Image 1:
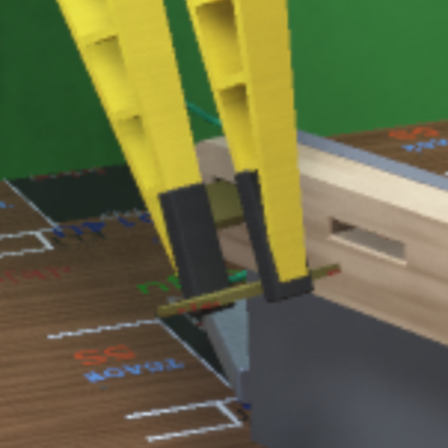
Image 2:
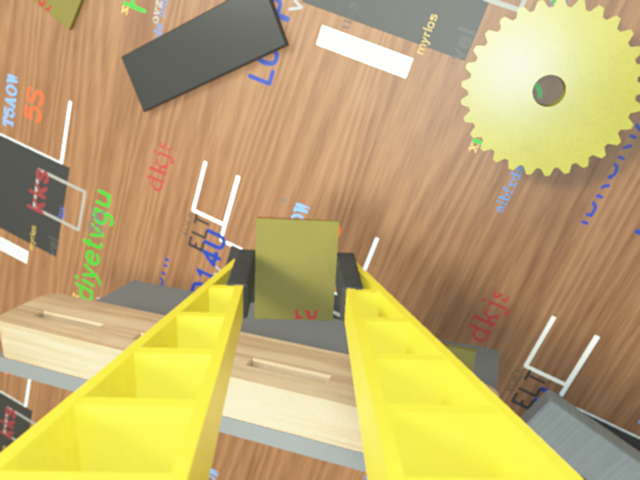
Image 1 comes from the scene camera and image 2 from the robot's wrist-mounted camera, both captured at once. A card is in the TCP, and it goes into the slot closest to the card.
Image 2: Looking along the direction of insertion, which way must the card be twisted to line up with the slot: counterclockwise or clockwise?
clockwise

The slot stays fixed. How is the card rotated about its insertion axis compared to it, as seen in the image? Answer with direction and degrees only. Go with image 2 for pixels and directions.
counterclockwise 21 degrees

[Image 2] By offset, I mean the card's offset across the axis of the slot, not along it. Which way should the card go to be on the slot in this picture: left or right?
left

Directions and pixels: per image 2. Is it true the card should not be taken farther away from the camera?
Yes

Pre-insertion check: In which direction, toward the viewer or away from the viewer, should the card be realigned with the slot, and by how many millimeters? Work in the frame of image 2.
Toward the viewer, 4 mm
